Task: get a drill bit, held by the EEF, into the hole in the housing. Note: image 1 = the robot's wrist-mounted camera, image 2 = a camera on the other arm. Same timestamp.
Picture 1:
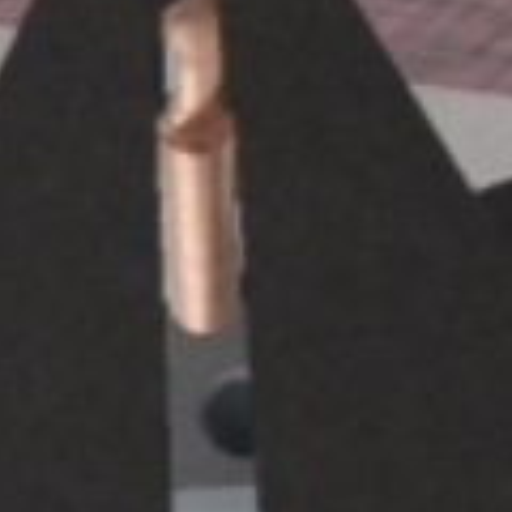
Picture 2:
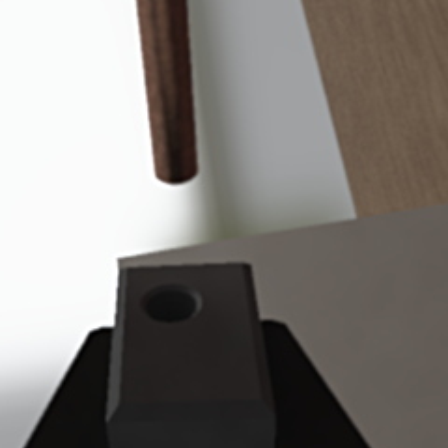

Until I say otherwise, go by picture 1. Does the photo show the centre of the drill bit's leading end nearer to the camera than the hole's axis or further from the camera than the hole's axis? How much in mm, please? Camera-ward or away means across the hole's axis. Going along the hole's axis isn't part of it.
further, 2 mm
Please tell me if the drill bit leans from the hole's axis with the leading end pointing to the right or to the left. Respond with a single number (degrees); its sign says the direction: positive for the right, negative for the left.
-3
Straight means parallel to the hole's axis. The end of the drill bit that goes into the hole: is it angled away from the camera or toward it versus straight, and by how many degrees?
Away from the camera, 2°
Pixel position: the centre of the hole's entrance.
(245, 414)
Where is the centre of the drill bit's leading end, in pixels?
(204, 302)
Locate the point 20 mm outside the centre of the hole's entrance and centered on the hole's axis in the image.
(230, 313)
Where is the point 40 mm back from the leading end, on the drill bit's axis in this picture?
(191, 47)
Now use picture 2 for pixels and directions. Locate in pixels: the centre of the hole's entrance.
(171, 302)
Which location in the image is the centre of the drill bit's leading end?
(176, 175)
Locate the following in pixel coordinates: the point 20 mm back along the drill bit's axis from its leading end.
(163, 25)
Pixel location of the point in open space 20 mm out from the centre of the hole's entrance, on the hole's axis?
(164, 178)
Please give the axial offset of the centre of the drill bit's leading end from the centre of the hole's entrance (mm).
19 mm
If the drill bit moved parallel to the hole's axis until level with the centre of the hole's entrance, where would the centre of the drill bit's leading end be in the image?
(181, 292)
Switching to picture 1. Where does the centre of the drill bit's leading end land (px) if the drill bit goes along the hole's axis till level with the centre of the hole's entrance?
(220, 398)
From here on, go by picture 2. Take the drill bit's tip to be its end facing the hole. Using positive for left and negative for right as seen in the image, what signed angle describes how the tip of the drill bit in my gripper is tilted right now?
-2°
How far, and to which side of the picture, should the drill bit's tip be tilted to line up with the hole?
2° to the left
